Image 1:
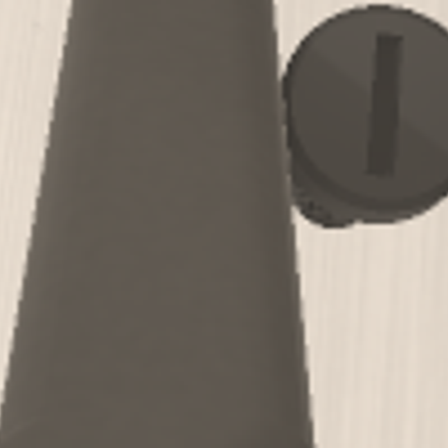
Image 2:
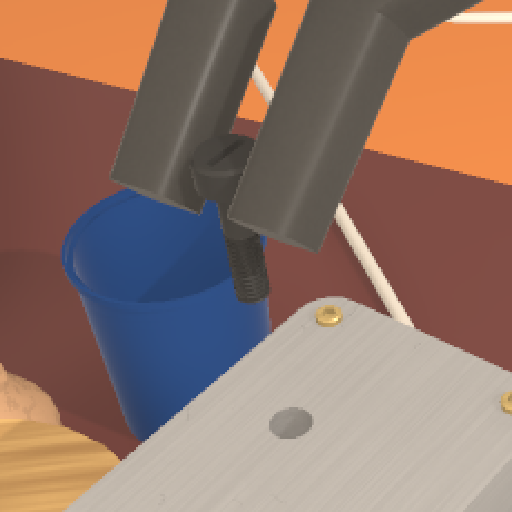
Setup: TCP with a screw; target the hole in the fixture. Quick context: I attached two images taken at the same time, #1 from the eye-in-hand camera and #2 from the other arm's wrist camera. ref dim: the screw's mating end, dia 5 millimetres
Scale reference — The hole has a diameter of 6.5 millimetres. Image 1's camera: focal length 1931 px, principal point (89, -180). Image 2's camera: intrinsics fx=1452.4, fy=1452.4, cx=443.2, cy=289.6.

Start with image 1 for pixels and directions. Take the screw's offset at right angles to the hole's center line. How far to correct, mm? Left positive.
4 mm
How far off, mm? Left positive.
-4 mm
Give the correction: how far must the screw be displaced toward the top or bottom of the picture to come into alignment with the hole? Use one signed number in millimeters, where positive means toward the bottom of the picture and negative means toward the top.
-1 mm
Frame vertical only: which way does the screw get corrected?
Toward the top
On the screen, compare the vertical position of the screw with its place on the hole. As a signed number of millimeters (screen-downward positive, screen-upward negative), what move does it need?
-1 mm
